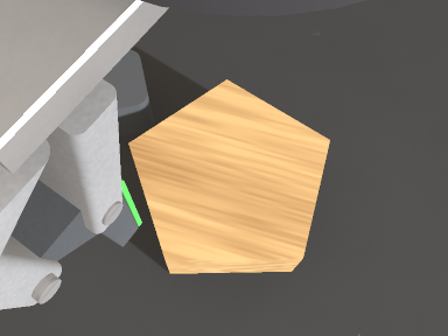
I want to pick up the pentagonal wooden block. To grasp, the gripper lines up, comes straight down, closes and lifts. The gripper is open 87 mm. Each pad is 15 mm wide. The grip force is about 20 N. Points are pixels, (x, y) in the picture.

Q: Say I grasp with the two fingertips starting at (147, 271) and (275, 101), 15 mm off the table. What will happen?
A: It's held firmly, and lifts cleanly.
